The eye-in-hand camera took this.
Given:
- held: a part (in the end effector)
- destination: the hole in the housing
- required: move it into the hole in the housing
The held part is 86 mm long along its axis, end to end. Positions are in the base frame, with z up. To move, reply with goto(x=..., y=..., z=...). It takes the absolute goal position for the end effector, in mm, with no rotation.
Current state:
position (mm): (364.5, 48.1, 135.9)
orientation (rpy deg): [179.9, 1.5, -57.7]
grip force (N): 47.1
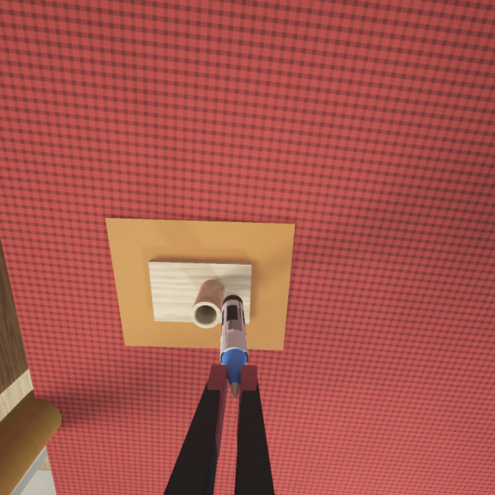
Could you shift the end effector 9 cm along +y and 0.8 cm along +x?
goto(x=372.5, y=138.1, z=135.9)
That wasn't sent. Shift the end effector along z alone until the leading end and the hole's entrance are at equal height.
goto(x=364.5, y=48.1, z=131.7)
